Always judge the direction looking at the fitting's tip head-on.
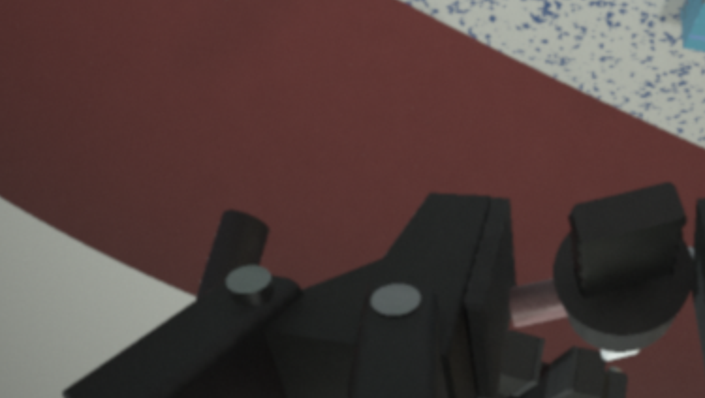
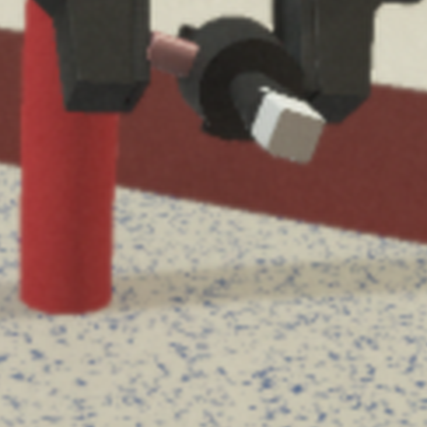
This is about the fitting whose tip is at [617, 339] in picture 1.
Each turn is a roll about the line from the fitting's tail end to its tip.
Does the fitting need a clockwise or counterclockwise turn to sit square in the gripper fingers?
counterclockwise
